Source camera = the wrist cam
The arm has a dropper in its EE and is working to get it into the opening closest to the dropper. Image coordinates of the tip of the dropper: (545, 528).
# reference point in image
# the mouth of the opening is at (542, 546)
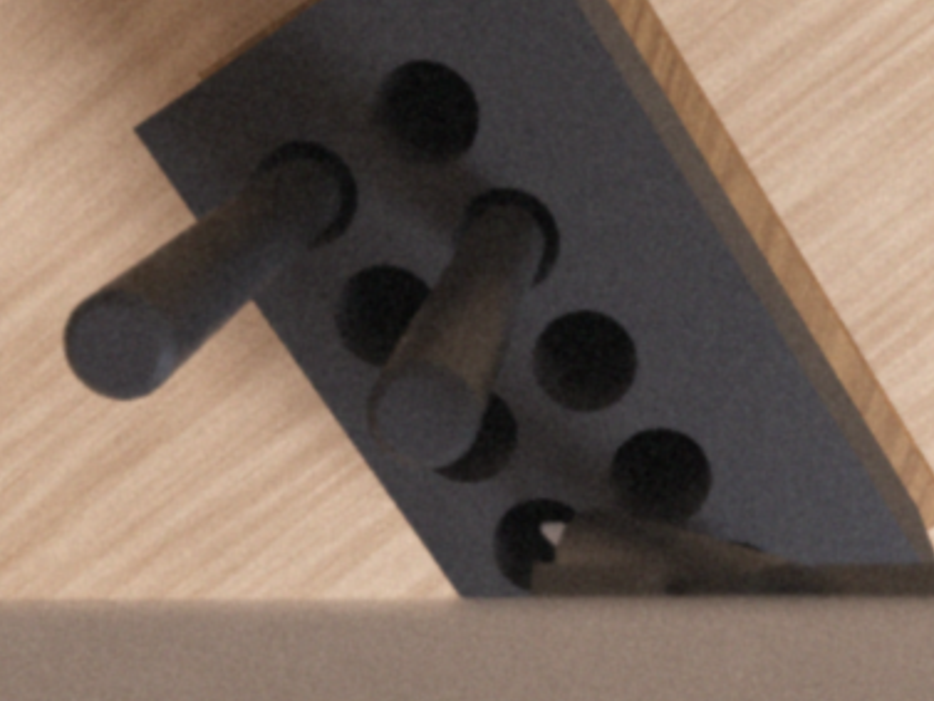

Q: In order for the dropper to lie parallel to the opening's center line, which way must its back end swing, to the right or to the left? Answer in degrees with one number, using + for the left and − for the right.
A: 7
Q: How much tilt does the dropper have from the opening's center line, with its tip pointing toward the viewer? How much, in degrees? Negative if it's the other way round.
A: -18
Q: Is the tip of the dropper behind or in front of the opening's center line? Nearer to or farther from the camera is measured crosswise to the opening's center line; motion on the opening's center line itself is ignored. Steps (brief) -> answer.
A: Tip at (545, 528), opening at (542, 546)
Gap along the axis ≈ 1.3 mm
Pushed straight in, it lands at (546, 524)
Its miss has a component of 22.3 px toward the viewer
Scale that way ≈ 7.58 px/mm
Offset = 22.3 / 7.58 = 2.9 mm
Answer: In front
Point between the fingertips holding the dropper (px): (735, 630)
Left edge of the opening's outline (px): (492, 536)
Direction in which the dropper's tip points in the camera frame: [-0.14, -0.03, 0.99]
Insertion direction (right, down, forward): [0.04, -0.32, 0.95]
